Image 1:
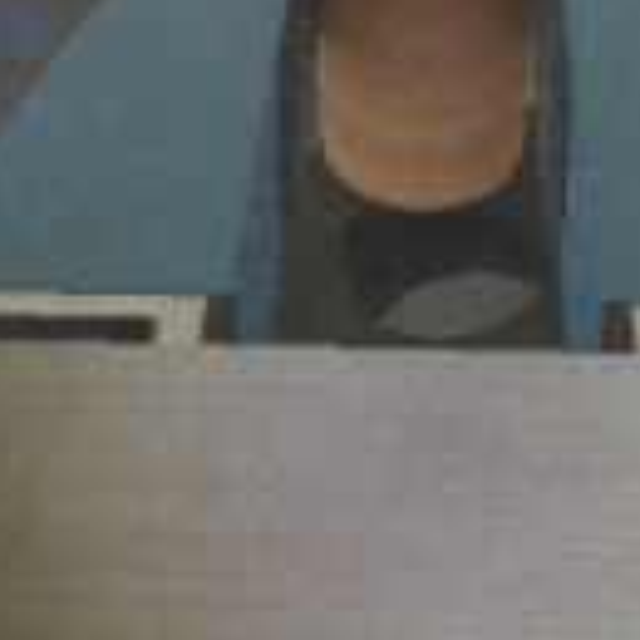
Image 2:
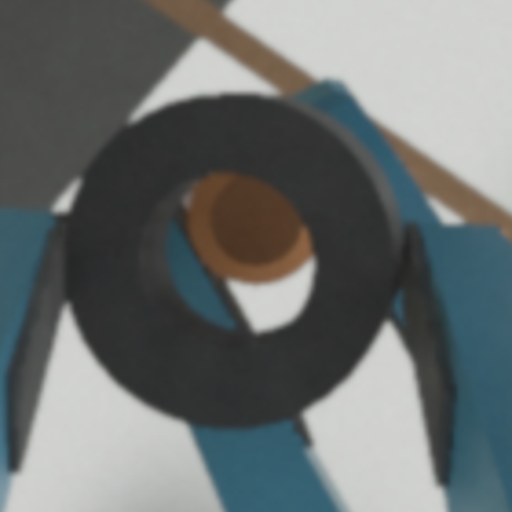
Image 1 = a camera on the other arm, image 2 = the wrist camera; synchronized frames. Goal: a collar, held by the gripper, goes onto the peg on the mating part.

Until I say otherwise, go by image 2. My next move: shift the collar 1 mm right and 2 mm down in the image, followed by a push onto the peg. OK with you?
No. That move goes the wrong way. Swing the collar's tail end 9.6° right, pivoting on its leading end. Shift the collar 1 mm right and 2 mm up in the image. Then push it straight on.
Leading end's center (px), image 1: (448,248)
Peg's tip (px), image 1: (422,163)
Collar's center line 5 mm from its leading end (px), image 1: (458,300)
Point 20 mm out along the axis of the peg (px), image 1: (417,389)
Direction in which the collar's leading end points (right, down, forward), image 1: [-0.13, -0.78, -0.61]
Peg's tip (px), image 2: (256,219)
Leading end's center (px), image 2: (246,249)
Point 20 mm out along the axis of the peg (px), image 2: (259,240)
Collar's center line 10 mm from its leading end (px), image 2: (226,261)
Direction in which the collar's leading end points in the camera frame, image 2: [0.16, -0.04, 0.99]
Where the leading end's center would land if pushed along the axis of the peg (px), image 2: (246,242)
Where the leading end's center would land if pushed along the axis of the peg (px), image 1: (450,179)
